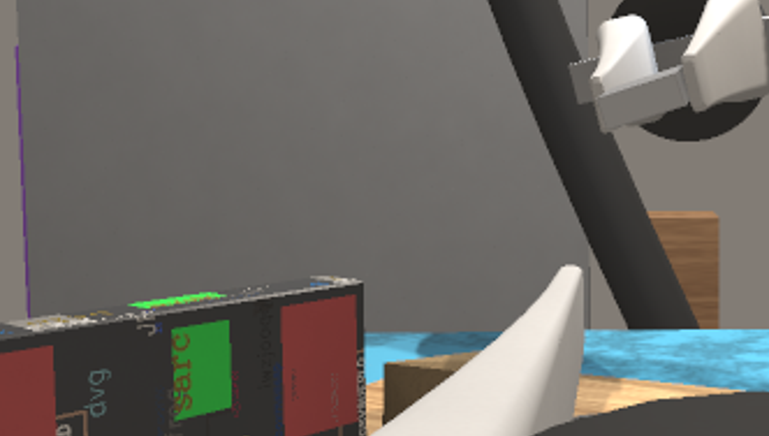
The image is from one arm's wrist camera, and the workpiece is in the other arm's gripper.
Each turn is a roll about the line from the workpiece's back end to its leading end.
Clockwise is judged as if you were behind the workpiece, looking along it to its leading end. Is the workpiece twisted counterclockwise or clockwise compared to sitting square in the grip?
Clockwise
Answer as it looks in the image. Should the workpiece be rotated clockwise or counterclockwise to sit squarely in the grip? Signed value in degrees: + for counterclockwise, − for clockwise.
-5
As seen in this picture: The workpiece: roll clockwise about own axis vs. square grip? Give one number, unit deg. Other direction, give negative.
-5
